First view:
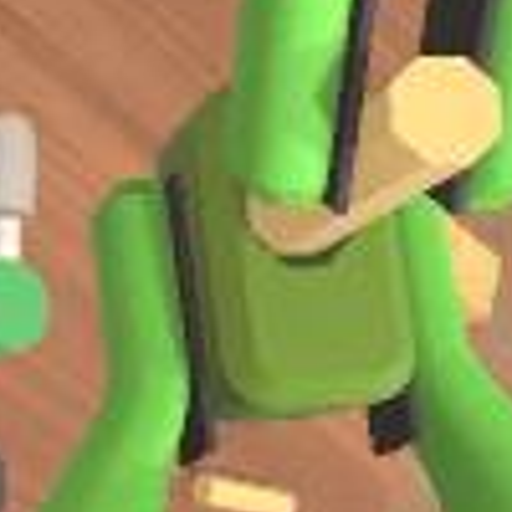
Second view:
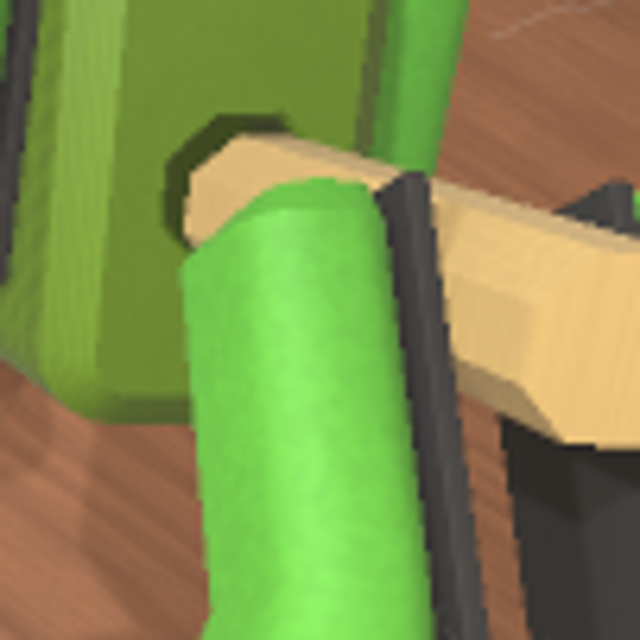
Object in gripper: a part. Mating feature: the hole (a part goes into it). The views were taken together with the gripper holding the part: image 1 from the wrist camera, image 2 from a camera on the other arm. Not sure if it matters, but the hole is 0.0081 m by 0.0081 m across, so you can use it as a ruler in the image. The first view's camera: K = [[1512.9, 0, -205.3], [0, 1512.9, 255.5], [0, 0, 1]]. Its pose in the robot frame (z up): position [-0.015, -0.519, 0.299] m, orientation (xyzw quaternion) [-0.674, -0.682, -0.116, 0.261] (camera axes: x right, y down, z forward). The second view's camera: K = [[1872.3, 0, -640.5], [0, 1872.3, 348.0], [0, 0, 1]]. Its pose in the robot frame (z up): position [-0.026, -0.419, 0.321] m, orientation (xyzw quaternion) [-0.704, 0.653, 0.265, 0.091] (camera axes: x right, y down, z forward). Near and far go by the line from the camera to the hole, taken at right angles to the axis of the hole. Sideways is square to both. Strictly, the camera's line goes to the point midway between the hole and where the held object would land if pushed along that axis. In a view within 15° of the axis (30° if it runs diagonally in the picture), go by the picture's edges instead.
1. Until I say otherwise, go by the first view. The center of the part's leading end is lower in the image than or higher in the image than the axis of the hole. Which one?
higher
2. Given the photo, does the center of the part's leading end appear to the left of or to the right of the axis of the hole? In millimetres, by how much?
left, 0.9 mm
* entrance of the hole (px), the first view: (301, 220)
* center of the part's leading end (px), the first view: (291, 211)
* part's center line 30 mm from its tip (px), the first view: (439, 113)
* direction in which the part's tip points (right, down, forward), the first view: [-0.02, 0.20, 0.98]
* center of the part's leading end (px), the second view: (257, 206)
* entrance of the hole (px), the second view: (242, 192)
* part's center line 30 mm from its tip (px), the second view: (610, 344)
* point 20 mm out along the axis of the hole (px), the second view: (447, 270)
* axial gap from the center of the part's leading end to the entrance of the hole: 0.1 mm
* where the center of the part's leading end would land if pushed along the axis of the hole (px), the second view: (256, 206)
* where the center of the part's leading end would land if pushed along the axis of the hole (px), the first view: (291, 212)
